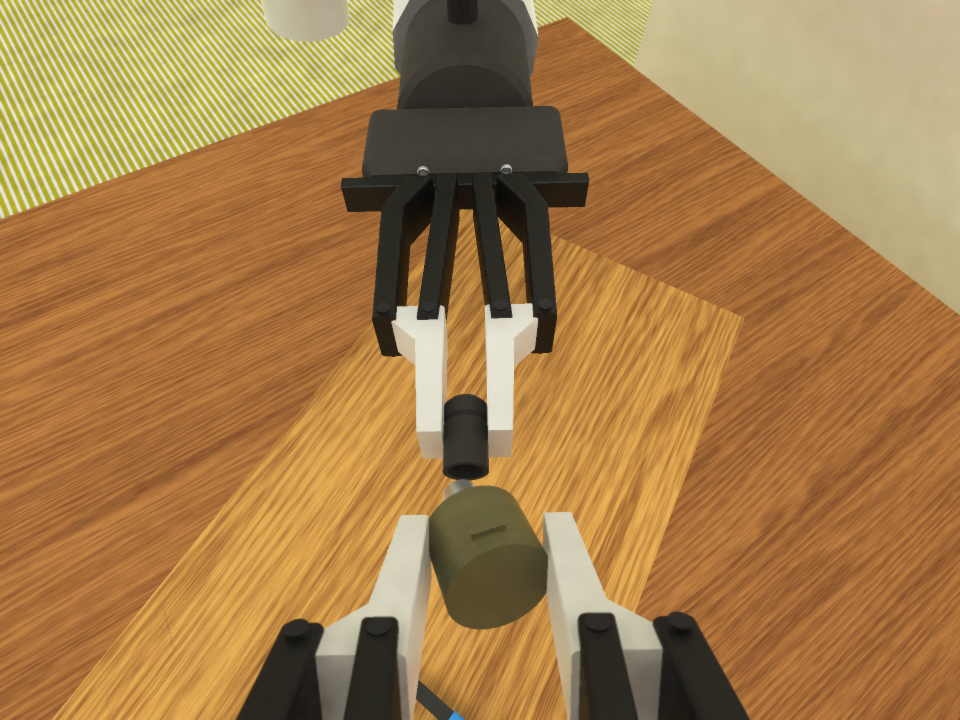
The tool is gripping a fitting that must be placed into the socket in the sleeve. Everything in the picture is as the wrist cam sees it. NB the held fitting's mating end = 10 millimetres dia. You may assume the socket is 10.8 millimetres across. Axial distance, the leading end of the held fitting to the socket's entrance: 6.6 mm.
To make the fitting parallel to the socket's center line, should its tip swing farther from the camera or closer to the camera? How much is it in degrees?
29 degrees closer

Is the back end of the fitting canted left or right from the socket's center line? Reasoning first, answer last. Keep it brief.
Tip at x=458, y=492
30 mm back along its center line: x=492, y=568
If it were straight, that would be at x=458, y=601
The difference has a component of 32.9 px right
At about 3.92 px/mm, that's 32.9 / 3.92 = 8.4 mm
Its back end leans asin(8.4 / 30) = 16° that way, so its tip points left
Final answer: right

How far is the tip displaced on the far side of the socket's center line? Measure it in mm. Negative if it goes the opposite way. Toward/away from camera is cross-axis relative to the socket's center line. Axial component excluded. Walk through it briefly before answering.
Tip at x=458, y=492, socket at x=465, y=471
Gap along the axis ≈ 6.6 mm
Pushed straight in, it lands at x=459, y=471
Its miss has a component of 0.5 px closer to the camera
Scale that way ≈ 1.34 px/mm
Offset = 0.5 / 1.34 = 0.4 mm
Final answer: -0.4
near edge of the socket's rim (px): x=465, y=464
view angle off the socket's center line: 67 degrees
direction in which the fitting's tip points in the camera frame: [-0.30, -0.43, 0.85]
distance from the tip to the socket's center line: 2.1 mm
